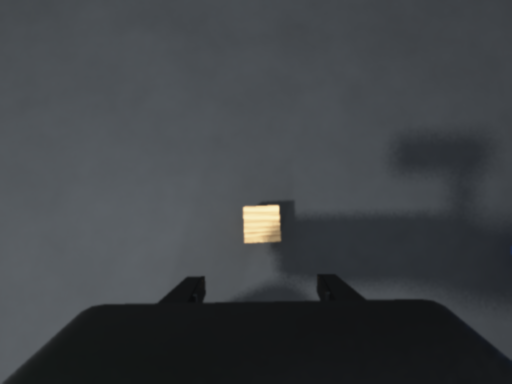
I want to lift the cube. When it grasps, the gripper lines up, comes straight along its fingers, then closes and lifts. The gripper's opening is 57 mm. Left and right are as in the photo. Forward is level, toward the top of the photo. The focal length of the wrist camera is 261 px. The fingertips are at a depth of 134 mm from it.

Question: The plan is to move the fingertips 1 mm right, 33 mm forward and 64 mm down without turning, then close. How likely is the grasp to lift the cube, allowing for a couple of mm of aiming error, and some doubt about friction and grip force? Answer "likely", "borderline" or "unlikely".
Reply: likely

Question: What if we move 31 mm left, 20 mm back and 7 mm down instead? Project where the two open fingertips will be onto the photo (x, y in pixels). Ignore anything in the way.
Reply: (148, 321) and (256, 319)

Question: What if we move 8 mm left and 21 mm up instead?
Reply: (176, 292) and (307, 289)

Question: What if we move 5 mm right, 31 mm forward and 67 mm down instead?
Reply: (230, 231) and (302, 229)

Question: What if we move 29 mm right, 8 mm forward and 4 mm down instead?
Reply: (261, 267) and (368, 265)
